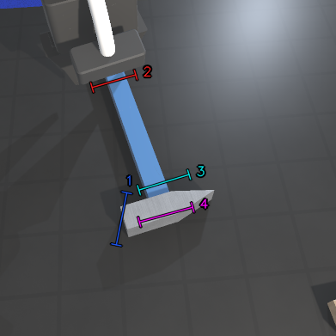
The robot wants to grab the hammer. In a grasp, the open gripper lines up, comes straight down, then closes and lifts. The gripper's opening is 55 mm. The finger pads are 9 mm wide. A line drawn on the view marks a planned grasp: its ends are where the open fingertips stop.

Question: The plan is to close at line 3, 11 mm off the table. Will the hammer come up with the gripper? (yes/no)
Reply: yes
